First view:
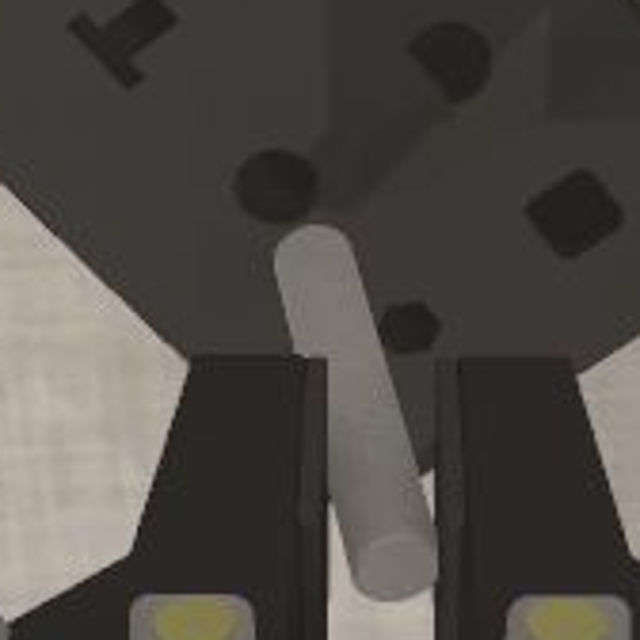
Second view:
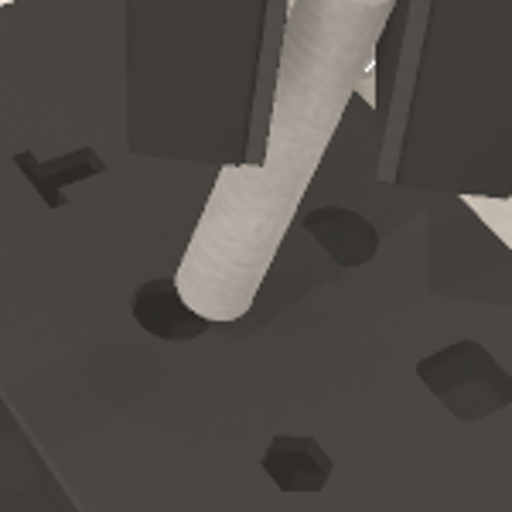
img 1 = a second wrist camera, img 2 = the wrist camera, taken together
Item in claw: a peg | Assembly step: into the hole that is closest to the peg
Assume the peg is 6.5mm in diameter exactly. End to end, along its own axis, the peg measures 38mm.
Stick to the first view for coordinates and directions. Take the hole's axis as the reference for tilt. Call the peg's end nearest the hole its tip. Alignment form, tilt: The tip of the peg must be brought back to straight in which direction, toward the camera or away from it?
The tip must be brought back 4° away from the camera.
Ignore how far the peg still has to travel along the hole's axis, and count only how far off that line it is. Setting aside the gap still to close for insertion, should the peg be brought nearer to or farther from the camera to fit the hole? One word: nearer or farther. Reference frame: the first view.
nearer
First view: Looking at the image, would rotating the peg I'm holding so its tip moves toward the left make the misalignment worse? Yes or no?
Yes
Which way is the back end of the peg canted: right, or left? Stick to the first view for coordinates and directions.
It's canted right.
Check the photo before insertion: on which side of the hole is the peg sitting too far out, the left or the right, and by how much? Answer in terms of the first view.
The right, 3 mm
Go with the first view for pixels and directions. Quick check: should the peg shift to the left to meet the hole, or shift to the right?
It should shift to the left.
